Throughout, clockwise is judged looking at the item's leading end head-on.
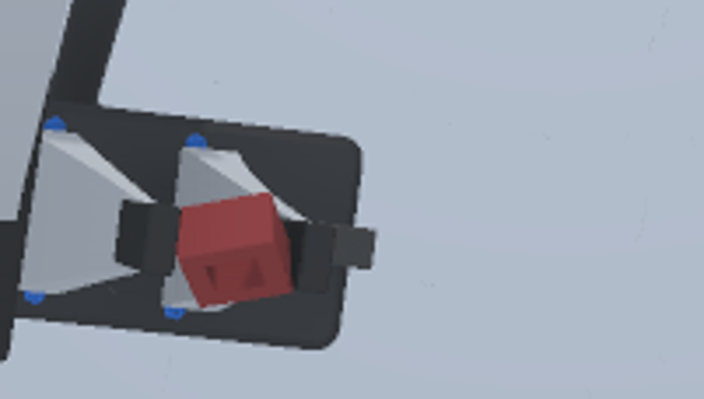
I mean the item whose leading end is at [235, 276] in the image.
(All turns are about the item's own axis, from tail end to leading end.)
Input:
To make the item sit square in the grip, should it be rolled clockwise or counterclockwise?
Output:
clockwise
